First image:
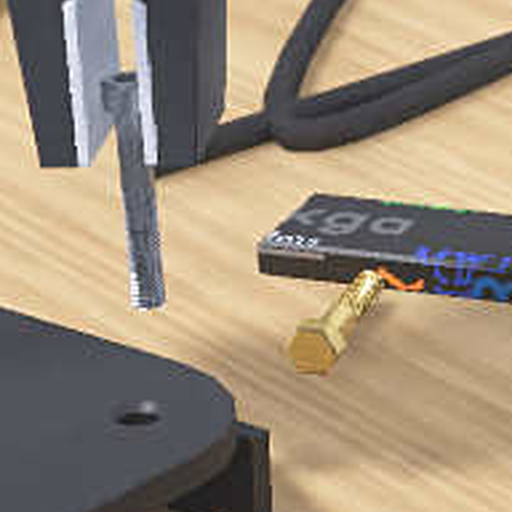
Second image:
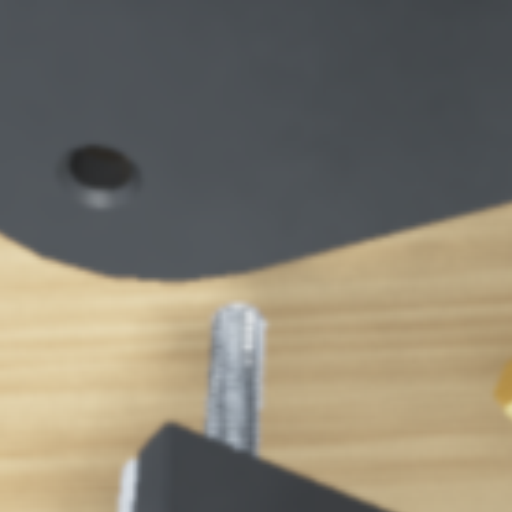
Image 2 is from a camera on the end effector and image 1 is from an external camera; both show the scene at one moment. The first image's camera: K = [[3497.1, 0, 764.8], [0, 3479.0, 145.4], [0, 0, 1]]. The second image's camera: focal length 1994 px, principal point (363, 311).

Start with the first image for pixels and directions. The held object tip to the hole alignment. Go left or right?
left
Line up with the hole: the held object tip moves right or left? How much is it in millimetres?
1.9 mm left
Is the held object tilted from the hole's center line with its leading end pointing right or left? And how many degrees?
2° right
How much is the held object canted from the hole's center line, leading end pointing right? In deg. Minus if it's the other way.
2
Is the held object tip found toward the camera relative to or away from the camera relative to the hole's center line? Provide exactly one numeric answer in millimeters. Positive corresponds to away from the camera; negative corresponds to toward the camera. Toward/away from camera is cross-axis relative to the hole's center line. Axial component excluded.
12.5
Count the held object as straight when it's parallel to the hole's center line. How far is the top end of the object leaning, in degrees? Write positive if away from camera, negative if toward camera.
+2°
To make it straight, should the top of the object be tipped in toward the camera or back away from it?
It should be tipped 2 degrees in toward the camera.
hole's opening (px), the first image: (138, 413)
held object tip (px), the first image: (149, 304)
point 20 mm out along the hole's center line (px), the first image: (128, 249)
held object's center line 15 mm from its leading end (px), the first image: (137, 181)
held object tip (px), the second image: (238, 320)
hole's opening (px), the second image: (99, 176)
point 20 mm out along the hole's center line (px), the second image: (58, 381)
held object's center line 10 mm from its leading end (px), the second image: (232, 424)
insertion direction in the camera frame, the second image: [0.05, -0.74, 0.67]
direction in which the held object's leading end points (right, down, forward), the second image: [0.00, -0.73, 0.68]
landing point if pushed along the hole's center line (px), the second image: (247, 243)
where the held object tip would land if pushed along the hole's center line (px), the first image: (152, 367)
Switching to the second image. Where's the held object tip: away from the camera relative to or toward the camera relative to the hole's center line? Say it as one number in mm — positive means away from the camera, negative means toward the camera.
4.5
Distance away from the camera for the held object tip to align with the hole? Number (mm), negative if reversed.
-4.5
